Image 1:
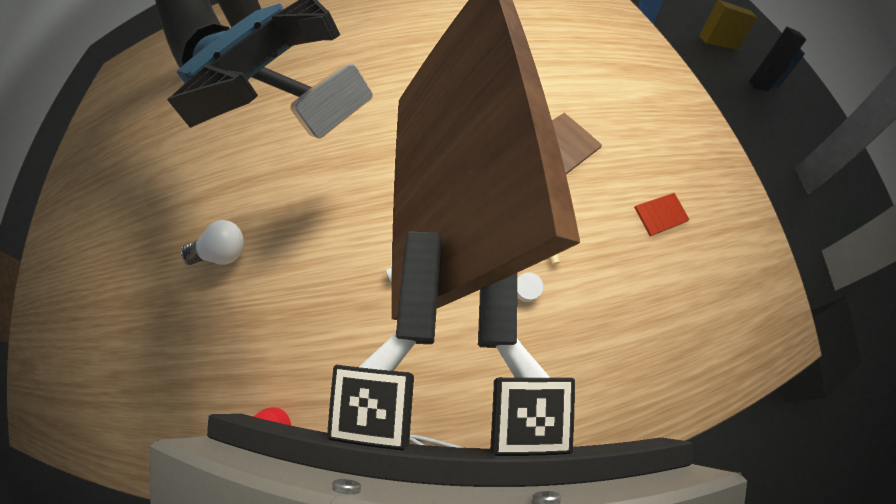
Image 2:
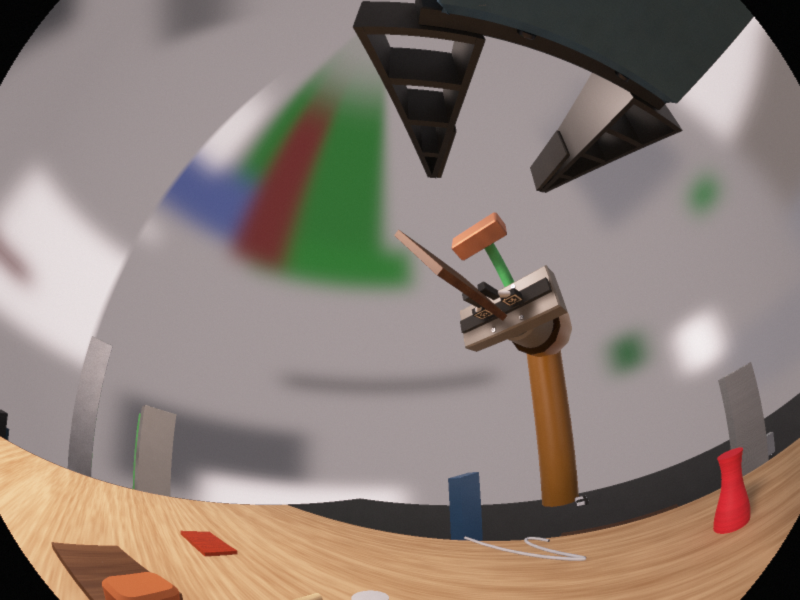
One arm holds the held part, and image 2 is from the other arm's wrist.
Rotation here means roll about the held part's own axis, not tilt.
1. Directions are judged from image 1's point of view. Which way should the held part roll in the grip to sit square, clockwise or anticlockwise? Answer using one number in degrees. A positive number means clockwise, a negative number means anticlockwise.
-31

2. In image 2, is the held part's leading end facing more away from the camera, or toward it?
toward
